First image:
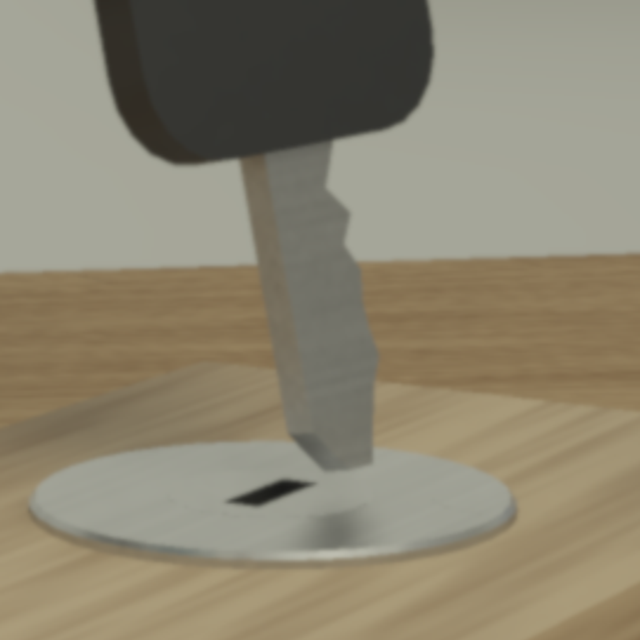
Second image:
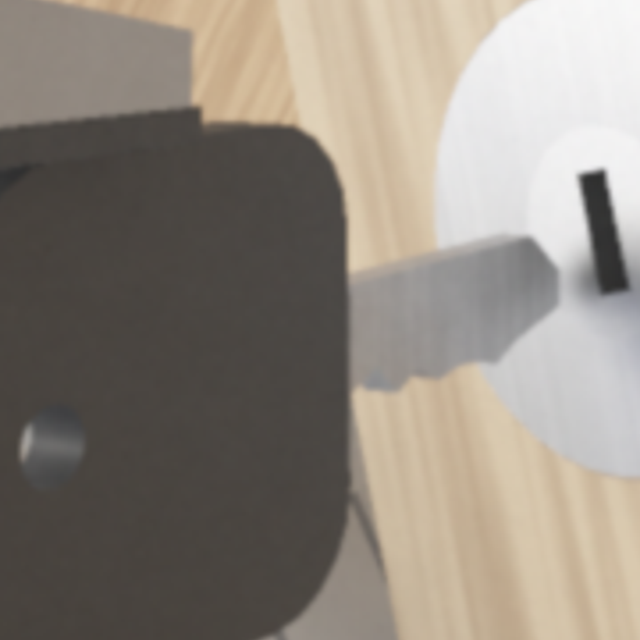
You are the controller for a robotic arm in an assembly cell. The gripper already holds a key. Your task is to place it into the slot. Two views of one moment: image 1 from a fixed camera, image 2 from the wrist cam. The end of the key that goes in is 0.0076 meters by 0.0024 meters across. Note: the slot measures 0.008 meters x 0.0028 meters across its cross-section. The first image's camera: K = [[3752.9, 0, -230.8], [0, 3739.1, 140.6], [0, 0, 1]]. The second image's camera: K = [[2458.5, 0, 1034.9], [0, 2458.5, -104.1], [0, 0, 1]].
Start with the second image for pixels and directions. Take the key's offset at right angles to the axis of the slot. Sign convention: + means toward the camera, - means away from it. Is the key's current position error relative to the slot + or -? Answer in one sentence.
The error is -.

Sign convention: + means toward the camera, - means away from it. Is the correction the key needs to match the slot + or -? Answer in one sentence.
The correction is +.

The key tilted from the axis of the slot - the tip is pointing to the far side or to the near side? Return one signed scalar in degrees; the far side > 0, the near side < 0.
+12

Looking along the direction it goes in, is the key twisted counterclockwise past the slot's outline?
No.

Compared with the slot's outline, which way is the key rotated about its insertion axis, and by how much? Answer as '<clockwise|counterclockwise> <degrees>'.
clockwise 14

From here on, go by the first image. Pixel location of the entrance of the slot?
(270, 493)

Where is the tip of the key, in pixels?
(348, 467)

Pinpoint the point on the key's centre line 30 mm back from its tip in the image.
(269, 20)

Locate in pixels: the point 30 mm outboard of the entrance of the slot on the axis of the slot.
(267, 43)

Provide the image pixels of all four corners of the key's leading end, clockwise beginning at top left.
(323, 471), (347, 465), (373, 463), (349, 470)

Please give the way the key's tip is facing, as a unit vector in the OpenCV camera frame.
[0.17, 0.98, -0.01]

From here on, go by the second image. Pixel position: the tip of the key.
(544, 286)

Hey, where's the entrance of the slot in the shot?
(603, 231)

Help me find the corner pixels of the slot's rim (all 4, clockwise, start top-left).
(576, 173), (606, 166), (631, 290), (601, 296)

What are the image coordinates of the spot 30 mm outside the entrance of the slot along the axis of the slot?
(204, 323)

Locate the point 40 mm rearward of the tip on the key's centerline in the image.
(77, 428)

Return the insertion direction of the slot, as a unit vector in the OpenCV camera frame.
[0.56, -0.05, 0.82]

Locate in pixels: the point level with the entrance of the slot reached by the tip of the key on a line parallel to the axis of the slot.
(564, 281)

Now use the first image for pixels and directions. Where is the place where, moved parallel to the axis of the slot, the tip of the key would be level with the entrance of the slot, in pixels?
(348, 493)

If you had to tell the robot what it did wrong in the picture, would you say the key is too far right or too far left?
I'd say it's too far right.
